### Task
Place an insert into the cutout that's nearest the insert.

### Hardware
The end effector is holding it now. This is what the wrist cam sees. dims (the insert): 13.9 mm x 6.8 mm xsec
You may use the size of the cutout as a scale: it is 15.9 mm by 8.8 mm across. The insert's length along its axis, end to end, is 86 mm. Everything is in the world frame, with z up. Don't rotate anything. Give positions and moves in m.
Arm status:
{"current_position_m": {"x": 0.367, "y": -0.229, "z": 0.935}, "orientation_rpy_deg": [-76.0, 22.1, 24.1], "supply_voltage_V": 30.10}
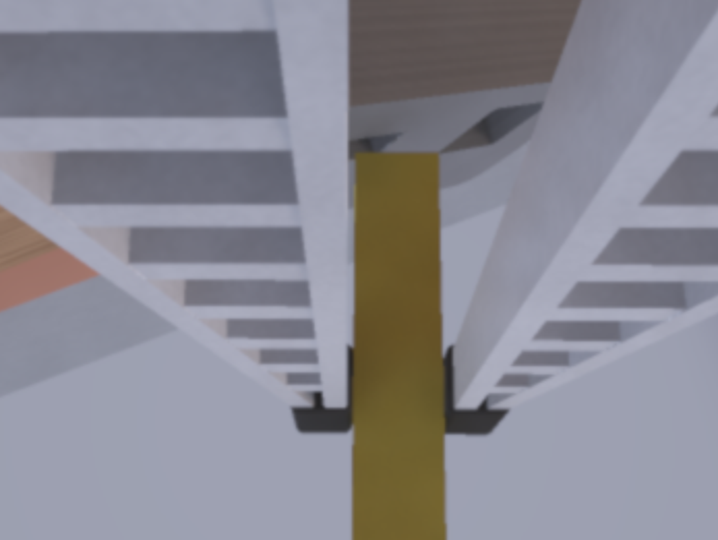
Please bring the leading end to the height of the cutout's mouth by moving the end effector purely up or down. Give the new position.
{"x": 0.367, "y": -0.229, "z": 0.930}

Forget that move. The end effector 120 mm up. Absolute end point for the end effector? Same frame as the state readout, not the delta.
{"x": 0.367, "y": -0.229, "z": 1.055}

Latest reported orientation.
[-76.0, 22.1, 24.1]
